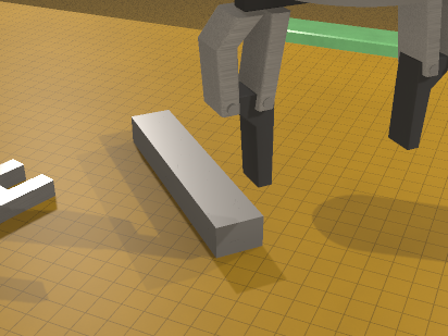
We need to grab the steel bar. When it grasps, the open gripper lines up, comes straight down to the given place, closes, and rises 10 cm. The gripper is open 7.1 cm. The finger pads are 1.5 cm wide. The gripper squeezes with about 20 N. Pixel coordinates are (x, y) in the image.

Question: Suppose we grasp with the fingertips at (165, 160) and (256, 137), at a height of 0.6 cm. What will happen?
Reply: A finger hits the steel bar on the way in.
